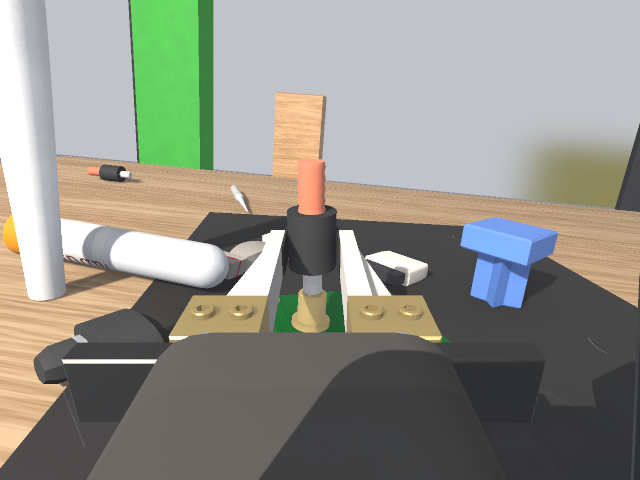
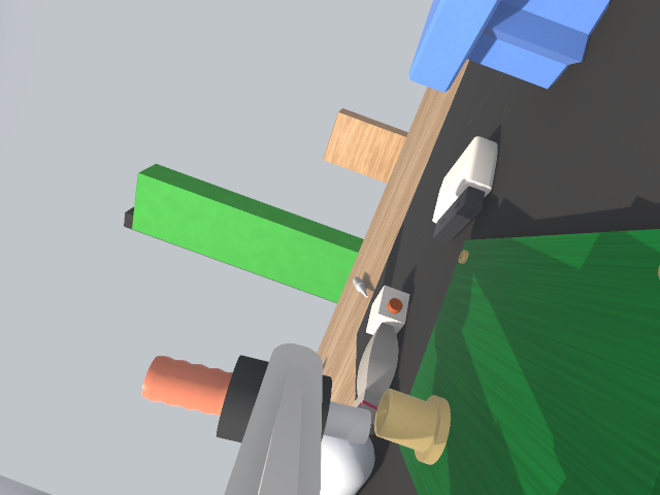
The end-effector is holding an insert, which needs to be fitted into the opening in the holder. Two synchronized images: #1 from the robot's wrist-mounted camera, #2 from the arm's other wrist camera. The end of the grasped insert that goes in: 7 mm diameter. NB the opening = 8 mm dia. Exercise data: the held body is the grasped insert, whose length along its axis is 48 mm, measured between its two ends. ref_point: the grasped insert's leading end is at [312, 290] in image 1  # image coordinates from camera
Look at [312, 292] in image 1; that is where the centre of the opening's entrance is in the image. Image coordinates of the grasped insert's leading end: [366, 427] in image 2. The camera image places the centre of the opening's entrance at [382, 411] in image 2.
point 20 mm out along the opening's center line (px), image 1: [316, 243]
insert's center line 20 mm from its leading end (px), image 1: [312, 240]
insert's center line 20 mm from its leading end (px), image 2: [278, 406]
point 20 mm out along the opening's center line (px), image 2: [302, 382]
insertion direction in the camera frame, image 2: [0.94, 0.34, 0.02]
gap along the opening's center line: 4 mm
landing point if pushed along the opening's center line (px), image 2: [382, 432]
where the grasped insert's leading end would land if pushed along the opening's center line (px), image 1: [311, 299]
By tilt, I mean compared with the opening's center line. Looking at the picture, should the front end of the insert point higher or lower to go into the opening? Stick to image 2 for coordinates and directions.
lower
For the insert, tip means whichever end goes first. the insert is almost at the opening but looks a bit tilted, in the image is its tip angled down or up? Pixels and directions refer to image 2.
its tip is angled up.
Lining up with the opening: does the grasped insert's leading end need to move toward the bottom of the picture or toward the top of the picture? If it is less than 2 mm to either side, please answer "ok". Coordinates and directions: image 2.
up
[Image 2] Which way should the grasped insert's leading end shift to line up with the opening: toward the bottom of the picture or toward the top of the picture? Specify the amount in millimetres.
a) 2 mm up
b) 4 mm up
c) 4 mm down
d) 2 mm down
b
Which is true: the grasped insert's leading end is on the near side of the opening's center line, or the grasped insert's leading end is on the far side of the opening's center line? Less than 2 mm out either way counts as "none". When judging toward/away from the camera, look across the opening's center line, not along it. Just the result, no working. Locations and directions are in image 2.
near side
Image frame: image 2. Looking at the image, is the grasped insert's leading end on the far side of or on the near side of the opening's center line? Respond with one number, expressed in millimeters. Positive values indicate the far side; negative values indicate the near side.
-5
